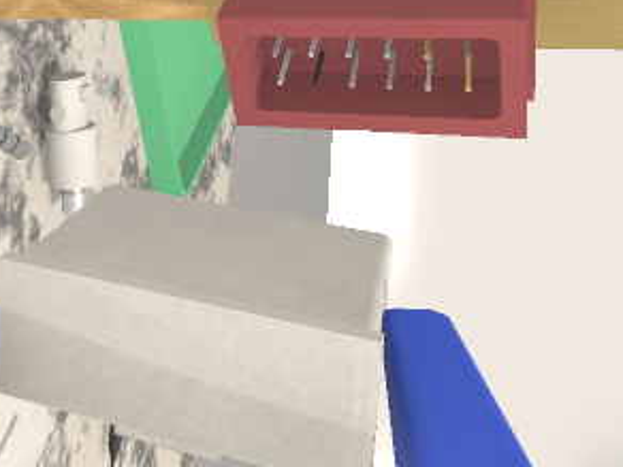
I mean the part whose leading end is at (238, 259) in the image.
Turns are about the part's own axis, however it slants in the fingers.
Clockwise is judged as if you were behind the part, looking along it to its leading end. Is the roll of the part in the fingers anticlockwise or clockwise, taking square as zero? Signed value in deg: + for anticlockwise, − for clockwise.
-4
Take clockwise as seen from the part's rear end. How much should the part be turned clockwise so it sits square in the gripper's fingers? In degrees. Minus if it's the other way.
-4
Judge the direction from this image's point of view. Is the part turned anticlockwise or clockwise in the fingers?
clockwise
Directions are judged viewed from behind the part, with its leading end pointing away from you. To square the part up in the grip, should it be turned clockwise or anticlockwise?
anticlockwise
